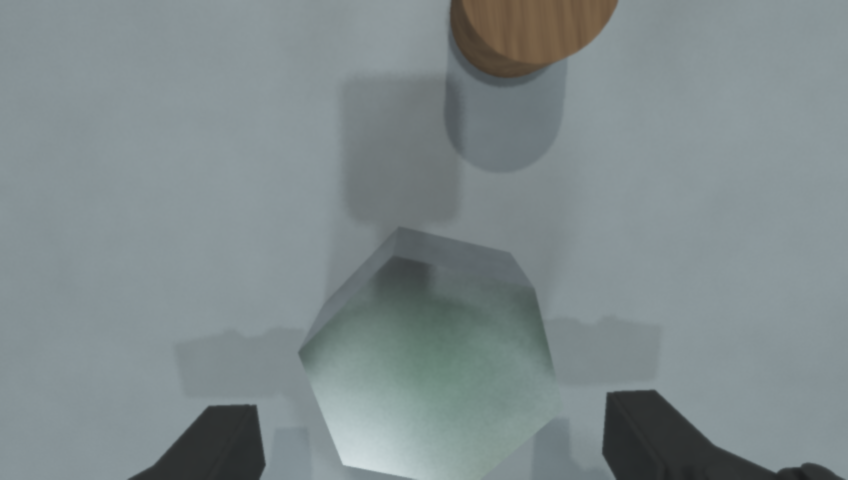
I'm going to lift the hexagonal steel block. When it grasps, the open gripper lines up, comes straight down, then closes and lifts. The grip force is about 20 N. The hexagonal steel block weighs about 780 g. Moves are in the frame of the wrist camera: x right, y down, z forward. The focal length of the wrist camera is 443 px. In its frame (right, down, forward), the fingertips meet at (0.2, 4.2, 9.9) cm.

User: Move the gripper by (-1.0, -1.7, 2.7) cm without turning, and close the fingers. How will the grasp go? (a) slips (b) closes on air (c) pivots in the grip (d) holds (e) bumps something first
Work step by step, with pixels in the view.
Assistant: Open fingertips: (263, 334) and (531, 324)
Their height above the table: 1.7 cm
Way in: a finger hits the hexagonal steel block at (545, 332).
Answer: e

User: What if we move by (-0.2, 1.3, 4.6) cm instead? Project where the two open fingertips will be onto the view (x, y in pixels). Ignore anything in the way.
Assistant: (308, 412) and (541, 404)

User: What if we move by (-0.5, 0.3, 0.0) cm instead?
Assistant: (240, 448) and (581, 436)

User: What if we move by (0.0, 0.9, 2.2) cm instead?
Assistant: (291, 434) and (570, 424)

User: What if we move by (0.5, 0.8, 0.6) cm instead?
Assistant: (293, 455) and (614, 444)
